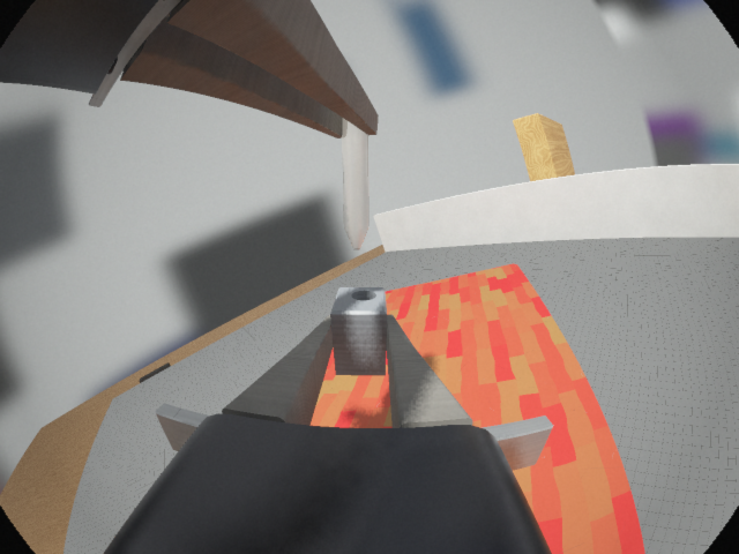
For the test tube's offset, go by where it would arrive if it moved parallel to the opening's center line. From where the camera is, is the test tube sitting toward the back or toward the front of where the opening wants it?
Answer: front
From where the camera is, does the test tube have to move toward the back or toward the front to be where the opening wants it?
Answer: back
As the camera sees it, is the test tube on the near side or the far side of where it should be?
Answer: the near side
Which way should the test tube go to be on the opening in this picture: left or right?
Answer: right
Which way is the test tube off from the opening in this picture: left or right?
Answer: left
